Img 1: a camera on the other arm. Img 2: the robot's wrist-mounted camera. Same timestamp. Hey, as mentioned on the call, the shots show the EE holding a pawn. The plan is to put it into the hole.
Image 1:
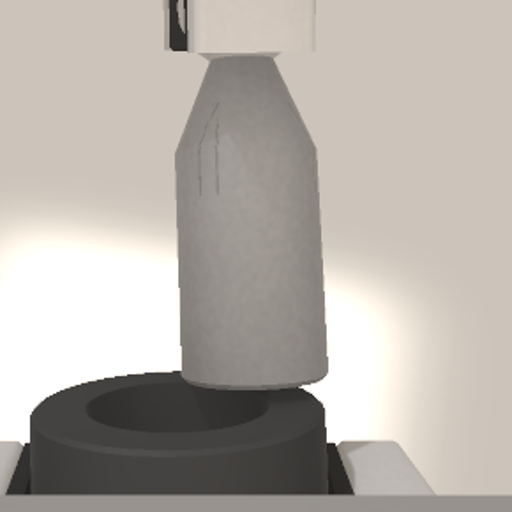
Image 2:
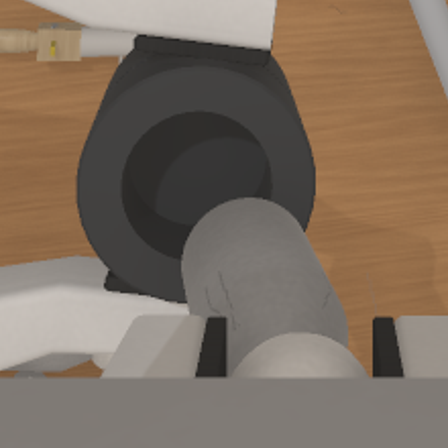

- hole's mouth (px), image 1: [177, 405]
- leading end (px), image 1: [254, 378]
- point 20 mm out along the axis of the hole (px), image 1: [173, 190]
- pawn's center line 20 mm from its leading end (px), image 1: [246, 177]
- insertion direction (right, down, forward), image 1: [0.02, 1.00, -0.09]
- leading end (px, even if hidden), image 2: [245, 260]
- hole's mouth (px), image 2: [197, 186]
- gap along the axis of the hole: 1 mm
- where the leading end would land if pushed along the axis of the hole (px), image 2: [245, 258]
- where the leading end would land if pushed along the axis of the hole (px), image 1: [255, 385]

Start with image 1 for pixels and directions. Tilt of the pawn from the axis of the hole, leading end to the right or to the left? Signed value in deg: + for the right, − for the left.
1

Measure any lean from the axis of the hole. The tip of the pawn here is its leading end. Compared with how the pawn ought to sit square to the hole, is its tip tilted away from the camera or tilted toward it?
Toward it

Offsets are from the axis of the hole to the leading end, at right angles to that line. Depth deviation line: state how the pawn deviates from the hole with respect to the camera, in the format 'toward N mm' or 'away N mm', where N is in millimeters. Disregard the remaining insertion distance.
away 7 mm

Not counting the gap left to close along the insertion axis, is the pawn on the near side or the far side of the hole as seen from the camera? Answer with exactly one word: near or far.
far

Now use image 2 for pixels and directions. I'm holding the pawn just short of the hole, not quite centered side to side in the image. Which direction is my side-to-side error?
Rightward.

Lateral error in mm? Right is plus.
5 mm
